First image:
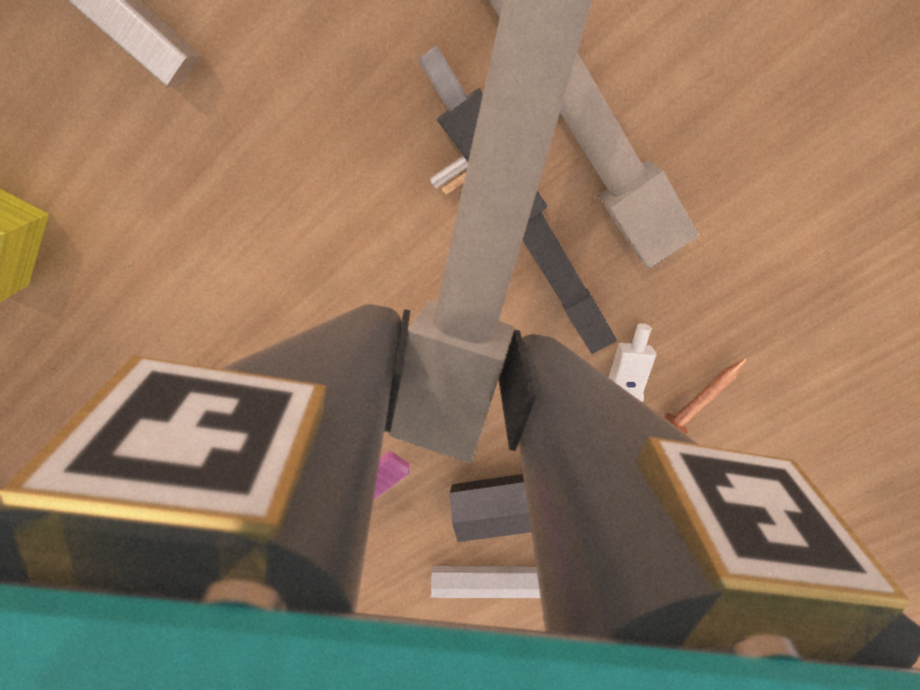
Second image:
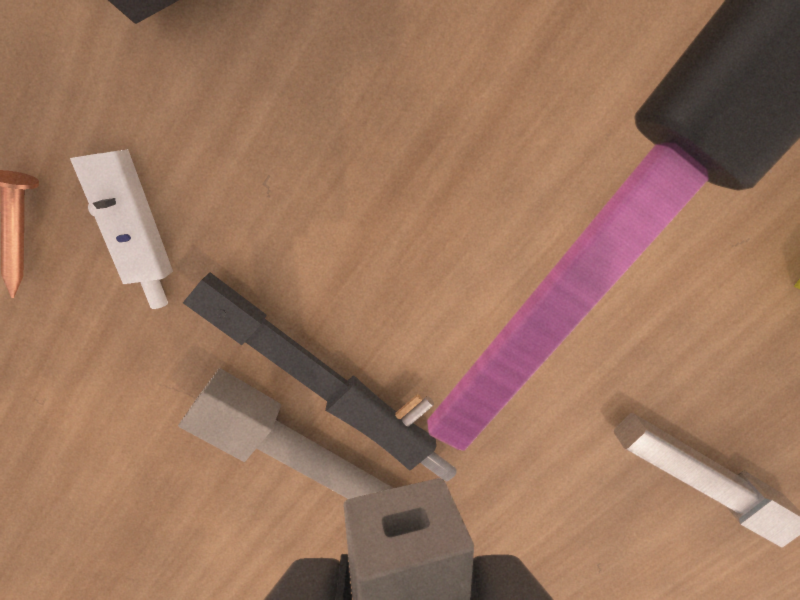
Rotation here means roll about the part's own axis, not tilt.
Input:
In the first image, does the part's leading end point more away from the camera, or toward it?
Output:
Away
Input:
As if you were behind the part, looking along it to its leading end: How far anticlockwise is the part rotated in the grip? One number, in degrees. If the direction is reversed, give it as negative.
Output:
-15
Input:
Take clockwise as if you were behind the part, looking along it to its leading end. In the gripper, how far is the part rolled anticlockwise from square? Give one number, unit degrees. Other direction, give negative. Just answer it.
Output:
-15
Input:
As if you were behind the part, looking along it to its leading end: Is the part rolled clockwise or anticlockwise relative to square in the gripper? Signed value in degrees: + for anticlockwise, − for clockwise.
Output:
-15
